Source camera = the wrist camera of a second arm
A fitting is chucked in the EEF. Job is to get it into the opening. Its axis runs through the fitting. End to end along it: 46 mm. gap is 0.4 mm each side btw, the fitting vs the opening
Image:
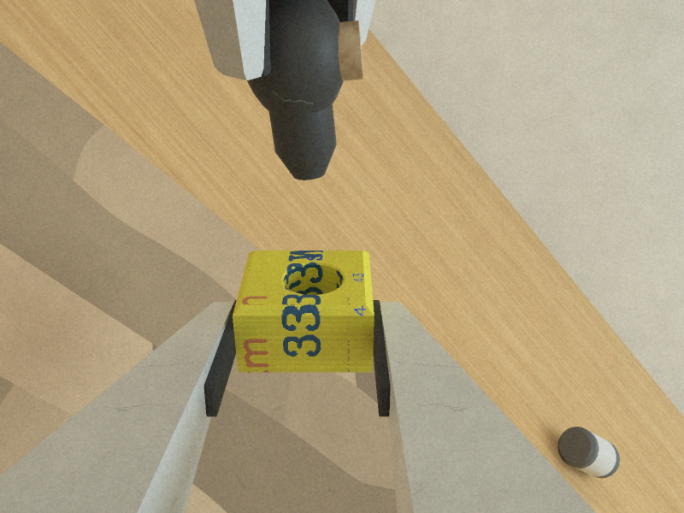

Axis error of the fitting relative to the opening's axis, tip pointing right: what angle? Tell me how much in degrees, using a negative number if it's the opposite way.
5

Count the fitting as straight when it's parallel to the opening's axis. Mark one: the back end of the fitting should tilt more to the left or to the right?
right

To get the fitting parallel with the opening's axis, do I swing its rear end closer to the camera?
Yes

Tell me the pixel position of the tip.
(309, 174)

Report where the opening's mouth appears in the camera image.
(313, 277)

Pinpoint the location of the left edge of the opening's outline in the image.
(283, 278)

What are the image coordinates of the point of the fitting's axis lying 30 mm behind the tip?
(289, 14)

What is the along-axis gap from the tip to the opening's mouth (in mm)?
24 mm

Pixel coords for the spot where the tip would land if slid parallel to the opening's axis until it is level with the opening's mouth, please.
(311, 277)

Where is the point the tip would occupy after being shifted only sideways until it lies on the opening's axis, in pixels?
(310, 174)
